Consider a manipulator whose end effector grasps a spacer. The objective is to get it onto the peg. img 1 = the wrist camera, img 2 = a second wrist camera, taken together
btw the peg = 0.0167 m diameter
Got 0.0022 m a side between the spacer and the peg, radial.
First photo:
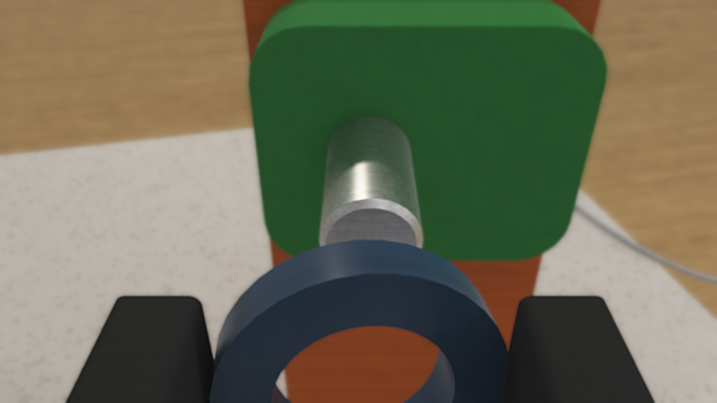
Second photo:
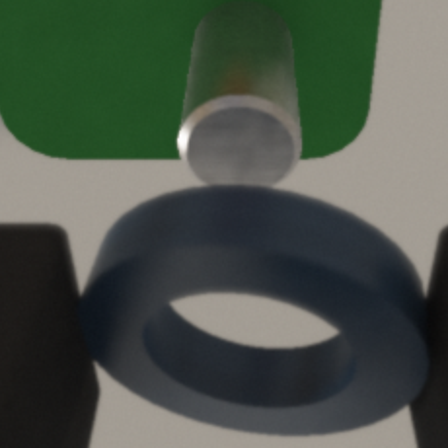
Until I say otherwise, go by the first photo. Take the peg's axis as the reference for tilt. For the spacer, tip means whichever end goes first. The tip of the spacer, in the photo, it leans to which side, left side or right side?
left

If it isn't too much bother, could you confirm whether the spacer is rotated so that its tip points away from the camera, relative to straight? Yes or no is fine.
Yes

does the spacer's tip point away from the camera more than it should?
yes

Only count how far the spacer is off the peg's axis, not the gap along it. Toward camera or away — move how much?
1 mm away from the camera.

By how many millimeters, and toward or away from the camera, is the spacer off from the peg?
1 mm toward the camera.
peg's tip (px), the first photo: (371, 245)
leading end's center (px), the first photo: (356, 357)
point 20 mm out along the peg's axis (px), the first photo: (373, 341)
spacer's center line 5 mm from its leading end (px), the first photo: (362, 386)
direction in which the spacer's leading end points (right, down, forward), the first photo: [-0.14, -0.45, 0.88]
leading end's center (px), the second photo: (257, 294)
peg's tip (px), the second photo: (240, 151)
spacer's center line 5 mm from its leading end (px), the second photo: (250, 337)
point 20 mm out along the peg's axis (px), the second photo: (237, 263)
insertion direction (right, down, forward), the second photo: [0.00, -0.57, 0.82]
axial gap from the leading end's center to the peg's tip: 24 mm
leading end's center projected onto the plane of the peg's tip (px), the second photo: (256, 157)
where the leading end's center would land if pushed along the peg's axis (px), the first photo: (357, 241)

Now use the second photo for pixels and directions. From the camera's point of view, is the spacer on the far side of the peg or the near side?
The far side

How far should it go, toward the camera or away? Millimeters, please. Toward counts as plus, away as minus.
+1 mm
